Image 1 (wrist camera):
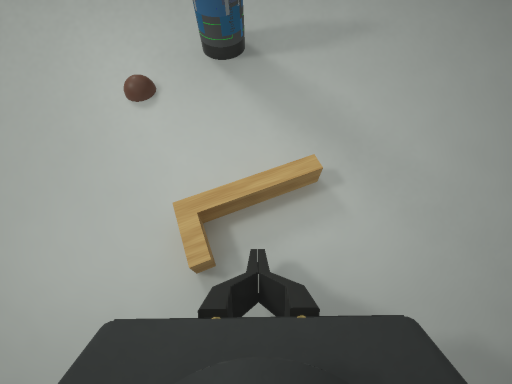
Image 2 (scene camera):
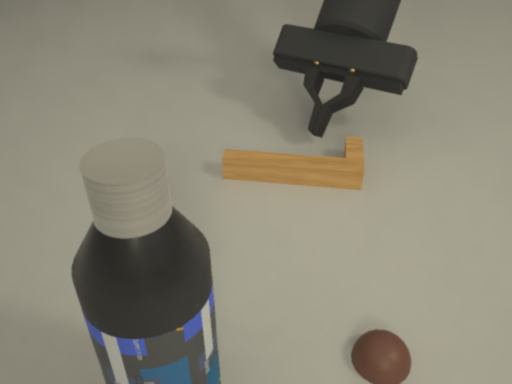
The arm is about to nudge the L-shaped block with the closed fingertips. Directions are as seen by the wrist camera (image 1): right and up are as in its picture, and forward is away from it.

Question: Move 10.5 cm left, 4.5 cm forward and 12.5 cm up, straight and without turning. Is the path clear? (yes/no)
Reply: no
